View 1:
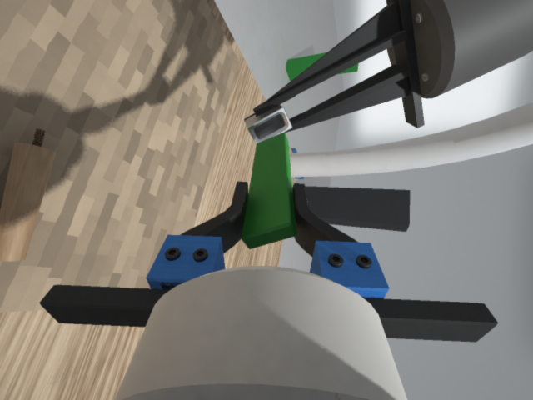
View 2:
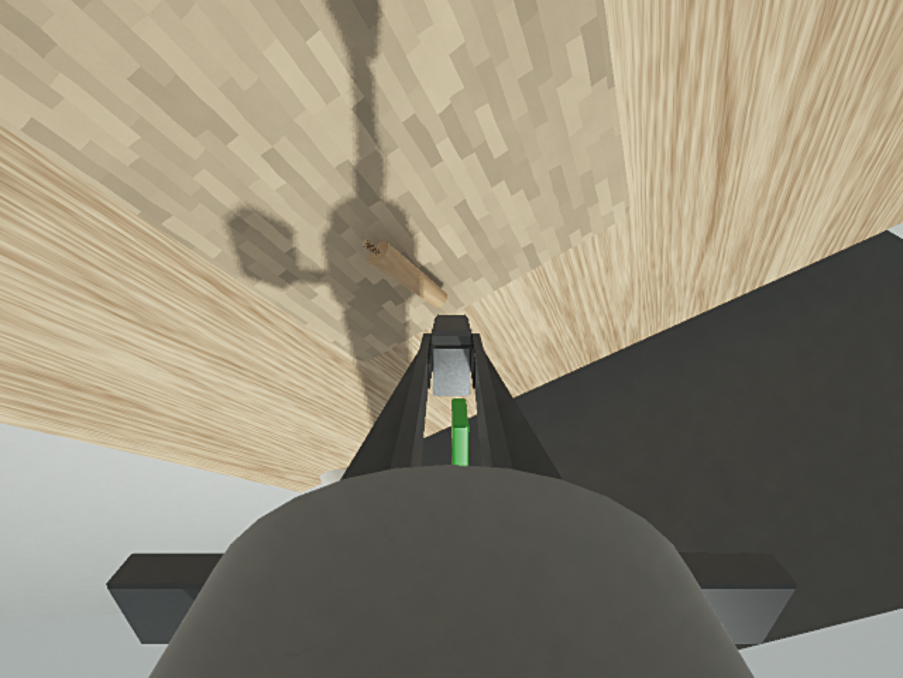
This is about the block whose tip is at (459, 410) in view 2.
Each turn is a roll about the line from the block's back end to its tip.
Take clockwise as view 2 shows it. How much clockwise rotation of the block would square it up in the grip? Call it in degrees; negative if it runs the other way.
-26

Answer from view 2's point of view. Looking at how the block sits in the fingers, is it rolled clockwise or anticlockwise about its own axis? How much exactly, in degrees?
26° clockwise

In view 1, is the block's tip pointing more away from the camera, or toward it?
Away

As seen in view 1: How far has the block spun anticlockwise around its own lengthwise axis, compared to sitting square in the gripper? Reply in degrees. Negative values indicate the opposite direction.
26
